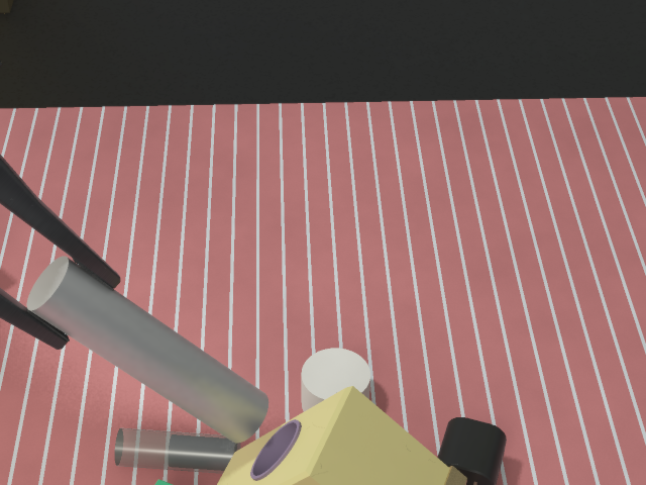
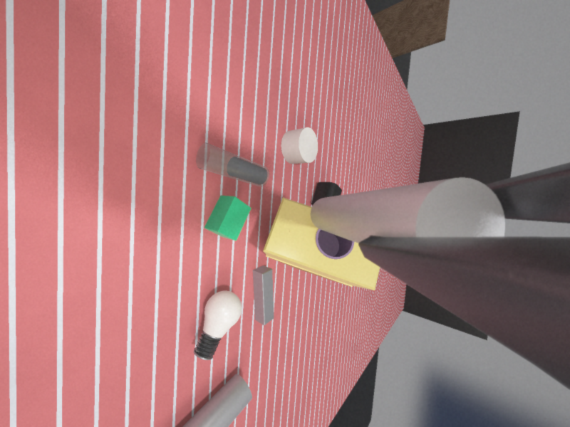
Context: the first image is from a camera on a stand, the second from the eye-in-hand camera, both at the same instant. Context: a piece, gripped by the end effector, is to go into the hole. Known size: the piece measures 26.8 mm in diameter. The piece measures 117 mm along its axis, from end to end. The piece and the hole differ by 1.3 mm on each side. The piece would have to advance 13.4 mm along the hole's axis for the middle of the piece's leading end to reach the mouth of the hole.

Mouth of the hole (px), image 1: [274, 448]
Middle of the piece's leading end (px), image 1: [248, 416]
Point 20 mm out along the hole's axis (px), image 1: [241, 421]
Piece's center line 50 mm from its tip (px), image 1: [167, 363]
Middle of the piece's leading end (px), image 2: [326, 214]
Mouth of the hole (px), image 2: [335, 239]
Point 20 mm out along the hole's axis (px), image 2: [341, 235]
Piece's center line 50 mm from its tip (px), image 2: [353, 216]
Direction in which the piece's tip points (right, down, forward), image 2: [-0.12, -0.03, 0.99]
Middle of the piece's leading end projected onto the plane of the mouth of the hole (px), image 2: [323, 218]
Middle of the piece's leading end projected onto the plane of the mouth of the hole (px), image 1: [269, 434]
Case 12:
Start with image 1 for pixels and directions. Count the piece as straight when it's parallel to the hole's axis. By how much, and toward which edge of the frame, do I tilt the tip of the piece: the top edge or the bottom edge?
5° toward the bottom edge
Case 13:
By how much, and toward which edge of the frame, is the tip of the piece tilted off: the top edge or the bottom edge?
5° toward the top edge
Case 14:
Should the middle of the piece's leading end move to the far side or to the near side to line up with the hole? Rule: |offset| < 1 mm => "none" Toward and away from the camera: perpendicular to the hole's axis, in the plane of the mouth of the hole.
Near side
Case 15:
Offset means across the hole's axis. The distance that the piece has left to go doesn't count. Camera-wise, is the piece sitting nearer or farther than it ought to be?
farther
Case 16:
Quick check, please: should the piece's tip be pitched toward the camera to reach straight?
Yes
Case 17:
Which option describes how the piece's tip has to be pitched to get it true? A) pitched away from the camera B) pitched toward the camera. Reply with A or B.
B
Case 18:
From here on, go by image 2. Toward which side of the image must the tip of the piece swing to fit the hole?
Right
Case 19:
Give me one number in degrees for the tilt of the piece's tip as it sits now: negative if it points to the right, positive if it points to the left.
+6°
